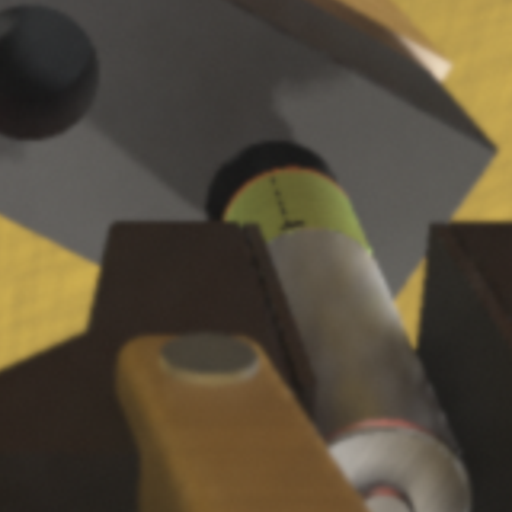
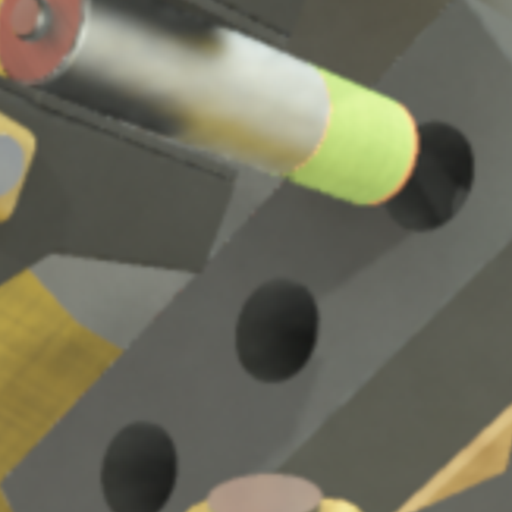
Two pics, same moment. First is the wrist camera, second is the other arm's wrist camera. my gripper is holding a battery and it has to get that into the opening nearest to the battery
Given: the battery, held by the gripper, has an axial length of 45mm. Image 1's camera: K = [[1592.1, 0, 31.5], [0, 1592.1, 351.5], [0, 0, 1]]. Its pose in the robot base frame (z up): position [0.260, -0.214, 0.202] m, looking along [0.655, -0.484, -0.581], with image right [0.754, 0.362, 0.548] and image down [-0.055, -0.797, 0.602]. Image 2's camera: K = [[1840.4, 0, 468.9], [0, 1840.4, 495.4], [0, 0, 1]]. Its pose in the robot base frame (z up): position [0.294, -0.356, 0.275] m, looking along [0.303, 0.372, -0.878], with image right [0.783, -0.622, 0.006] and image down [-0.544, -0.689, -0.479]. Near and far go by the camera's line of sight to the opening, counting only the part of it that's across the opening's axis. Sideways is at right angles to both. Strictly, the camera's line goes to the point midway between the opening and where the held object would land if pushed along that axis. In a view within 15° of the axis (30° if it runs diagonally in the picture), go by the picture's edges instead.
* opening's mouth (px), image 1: (272, 205)
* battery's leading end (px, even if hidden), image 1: (287, 229)
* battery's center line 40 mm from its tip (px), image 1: (366, 472)
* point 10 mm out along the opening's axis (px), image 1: (289, 247)
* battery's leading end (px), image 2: (375, 152)
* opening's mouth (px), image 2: (427, 176)
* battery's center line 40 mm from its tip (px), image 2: (75, 35)
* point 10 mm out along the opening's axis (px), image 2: (369, 150)
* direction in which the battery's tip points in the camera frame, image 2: [0.56, 0.08, 0.83]
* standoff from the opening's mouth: 8 mm
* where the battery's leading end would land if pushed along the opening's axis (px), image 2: (421, 173)
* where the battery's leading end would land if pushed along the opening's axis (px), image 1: (273, 195)

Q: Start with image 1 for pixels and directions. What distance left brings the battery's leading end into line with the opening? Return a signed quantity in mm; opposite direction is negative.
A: 0

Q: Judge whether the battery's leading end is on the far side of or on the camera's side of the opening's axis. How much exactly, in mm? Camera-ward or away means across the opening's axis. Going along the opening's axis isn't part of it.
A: camera's side, 1 mm

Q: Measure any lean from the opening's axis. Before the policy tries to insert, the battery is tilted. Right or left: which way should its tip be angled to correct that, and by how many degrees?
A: Left, 2 degrees

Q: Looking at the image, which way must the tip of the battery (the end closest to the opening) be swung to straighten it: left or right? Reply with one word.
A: left

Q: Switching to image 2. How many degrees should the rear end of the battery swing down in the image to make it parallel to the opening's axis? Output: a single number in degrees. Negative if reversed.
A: -2

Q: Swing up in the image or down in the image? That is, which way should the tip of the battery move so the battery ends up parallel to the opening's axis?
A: down
